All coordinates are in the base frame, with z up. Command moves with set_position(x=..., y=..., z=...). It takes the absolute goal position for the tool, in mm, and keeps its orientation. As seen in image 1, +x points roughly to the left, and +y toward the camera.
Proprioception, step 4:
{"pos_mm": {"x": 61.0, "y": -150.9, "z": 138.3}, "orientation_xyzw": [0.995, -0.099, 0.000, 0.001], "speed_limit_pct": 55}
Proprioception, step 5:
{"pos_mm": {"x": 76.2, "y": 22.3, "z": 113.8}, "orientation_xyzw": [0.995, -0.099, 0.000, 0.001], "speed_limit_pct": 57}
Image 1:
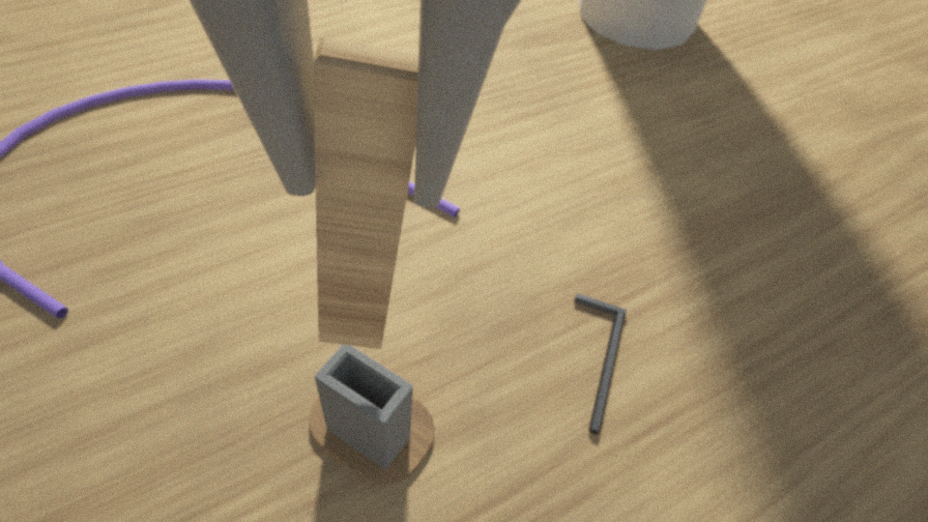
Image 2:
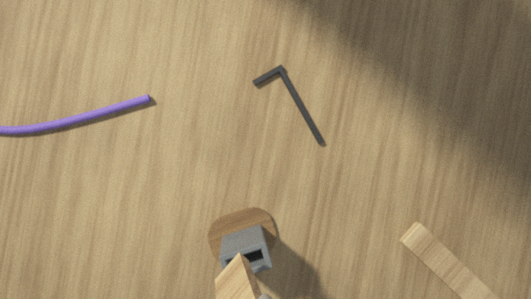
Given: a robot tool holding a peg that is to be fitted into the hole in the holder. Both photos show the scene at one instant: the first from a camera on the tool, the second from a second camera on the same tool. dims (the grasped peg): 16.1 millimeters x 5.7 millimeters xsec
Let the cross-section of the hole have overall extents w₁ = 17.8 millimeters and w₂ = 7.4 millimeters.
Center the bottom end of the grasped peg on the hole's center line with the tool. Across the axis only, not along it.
set_position(x=74.0, y=29.0, z=113.8)

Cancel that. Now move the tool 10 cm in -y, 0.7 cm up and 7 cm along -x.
set_position(x=6.2, y=-77.7, z=120.8)
